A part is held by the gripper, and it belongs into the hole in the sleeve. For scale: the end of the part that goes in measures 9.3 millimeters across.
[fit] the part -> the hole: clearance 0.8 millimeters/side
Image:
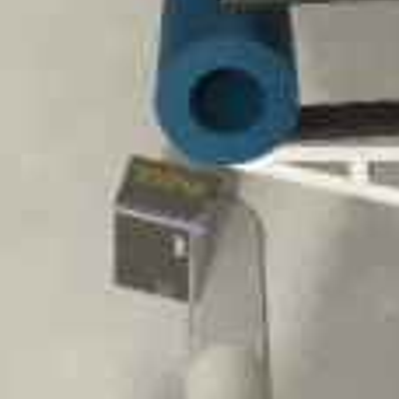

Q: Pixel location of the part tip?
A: (226, 198)

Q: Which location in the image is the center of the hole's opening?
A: (227, 103)

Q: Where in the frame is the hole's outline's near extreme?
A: (226, 69)

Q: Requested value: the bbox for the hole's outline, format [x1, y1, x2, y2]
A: [189, 69, 264, 135]

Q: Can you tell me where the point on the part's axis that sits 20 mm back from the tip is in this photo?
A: (227, 284)

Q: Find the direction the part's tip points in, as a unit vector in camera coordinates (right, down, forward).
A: [-0.01, -0.51, 0.86]

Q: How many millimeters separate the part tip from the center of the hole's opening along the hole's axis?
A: 21.6 mm

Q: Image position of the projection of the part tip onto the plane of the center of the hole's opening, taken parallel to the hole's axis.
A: (226, 121)

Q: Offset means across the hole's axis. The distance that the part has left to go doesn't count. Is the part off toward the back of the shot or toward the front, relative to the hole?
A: Toward the back

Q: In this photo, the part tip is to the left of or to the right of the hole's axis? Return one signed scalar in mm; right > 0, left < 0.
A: -0.2

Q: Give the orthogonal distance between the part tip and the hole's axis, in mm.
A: 3.0
